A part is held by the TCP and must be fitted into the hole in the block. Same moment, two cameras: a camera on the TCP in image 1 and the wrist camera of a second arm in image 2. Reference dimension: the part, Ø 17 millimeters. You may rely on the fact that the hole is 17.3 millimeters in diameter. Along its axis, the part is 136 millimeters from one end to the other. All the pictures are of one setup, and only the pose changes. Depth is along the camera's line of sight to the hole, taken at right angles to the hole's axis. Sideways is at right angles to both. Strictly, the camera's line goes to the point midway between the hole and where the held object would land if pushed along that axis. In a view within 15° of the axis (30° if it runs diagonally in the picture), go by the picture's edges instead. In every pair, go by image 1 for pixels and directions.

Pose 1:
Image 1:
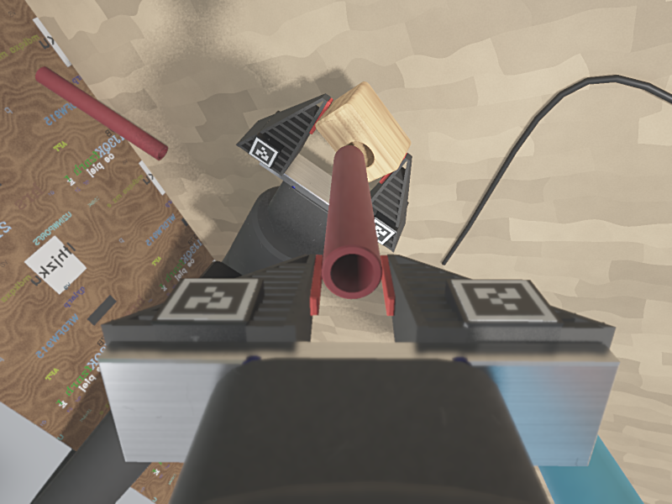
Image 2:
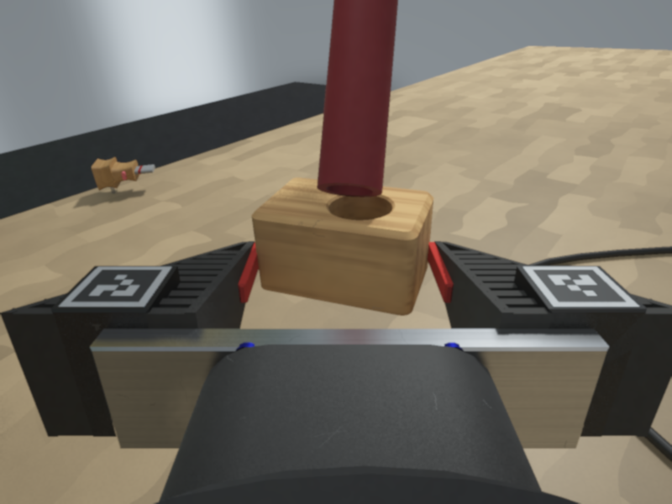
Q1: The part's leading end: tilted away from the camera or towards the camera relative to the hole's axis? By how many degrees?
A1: 34° away

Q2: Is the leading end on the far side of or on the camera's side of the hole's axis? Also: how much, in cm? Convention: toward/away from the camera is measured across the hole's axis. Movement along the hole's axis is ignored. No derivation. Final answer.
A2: 0.23 cm to the far side

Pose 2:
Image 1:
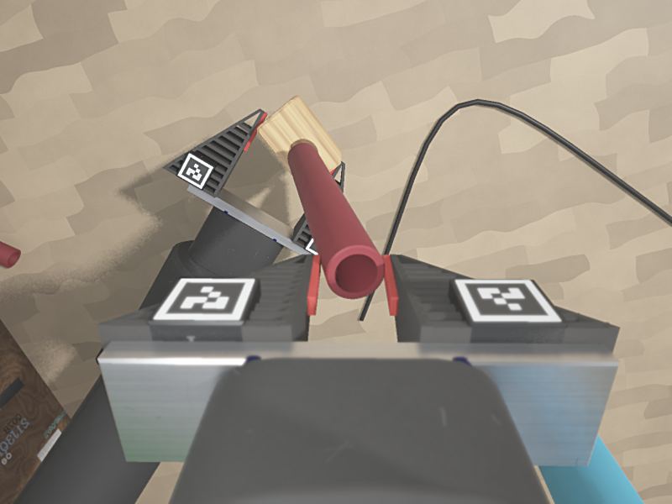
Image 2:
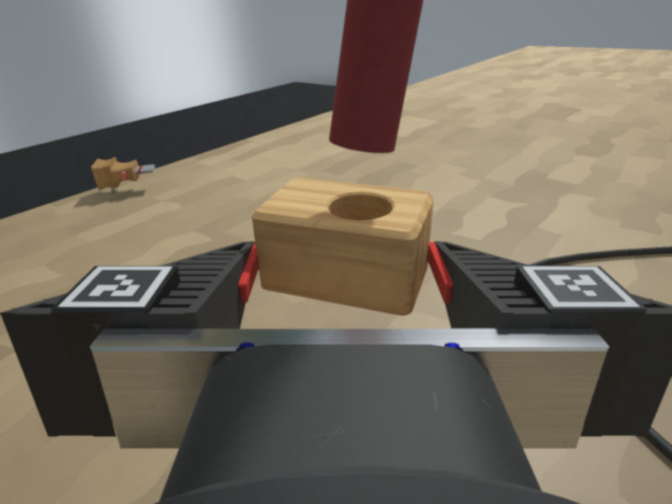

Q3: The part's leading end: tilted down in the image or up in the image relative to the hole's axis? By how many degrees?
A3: 1° up

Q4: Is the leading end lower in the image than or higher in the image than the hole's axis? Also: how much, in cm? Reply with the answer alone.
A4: 0.15 cm higher
